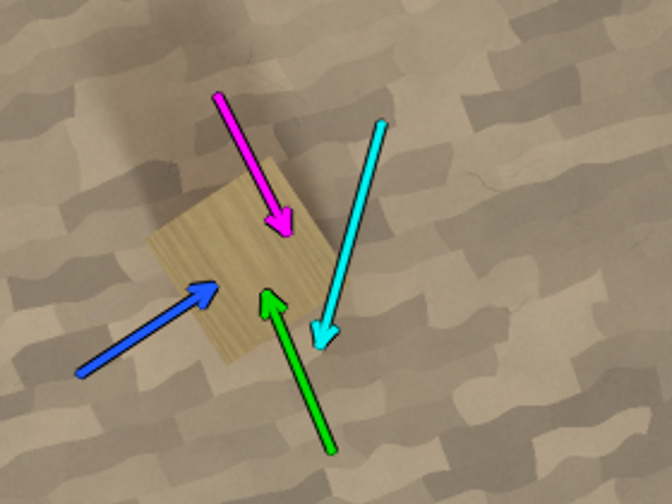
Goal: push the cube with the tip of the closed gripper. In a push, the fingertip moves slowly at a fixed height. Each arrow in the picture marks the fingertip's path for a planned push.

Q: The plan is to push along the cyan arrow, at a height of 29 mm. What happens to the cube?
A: It slides, and turns clockwise by about 35° (seen from above).
